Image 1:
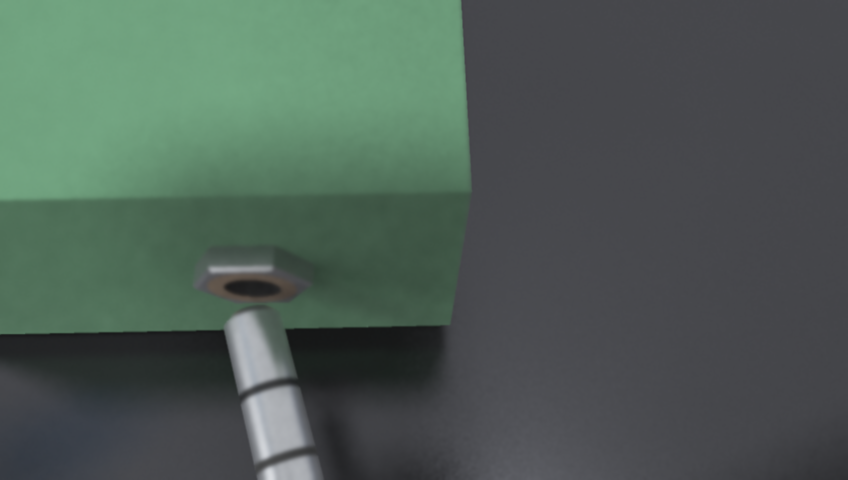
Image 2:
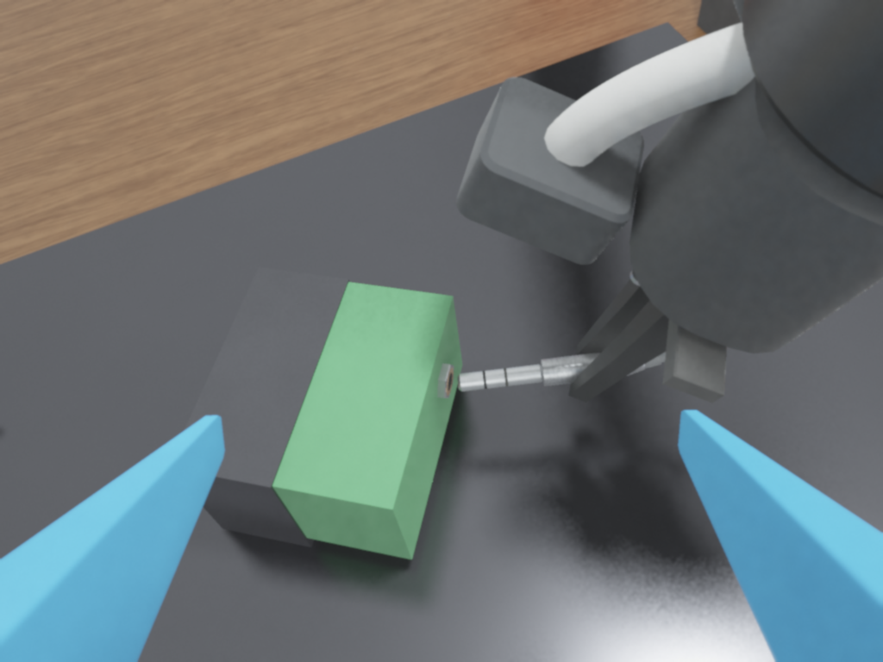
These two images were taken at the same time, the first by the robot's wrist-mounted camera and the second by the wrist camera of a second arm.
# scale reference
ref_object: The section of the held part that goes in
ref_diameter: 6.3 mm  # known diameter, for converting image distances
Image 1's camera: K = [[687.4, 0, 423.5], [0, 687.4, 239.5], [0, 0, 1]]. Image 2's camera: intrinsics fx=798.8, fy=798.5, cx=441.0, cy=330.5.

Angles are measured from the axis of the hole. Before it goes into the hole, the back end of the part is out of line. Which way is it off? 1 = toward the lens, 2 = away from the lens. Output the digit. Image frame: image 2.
2
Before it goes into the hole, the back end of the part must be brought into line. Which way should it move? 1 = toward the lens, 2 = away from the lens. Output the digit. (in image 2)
1
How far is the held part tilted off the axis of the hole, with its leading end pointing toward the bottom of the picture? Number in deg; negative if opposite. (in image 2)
16
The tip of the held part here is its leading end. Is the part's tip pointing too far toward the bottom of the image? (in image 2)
Yes
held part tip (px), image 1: [250, 313]
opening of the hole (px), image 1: [252, 288]
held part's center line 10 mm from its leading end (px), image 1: [271, 397]
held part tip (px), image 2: [458, 382]
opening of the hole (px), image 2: [449, 381]
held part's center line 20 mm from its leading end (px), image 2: [514, 376]
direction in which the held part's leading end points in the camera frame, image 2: [-0.99, 0.12, 0.06]
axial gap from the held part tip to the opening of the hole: 3.0 mm
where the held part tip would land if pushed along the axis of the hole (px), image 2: [449, 381]
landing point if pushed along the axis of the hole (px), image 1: [252, 288]
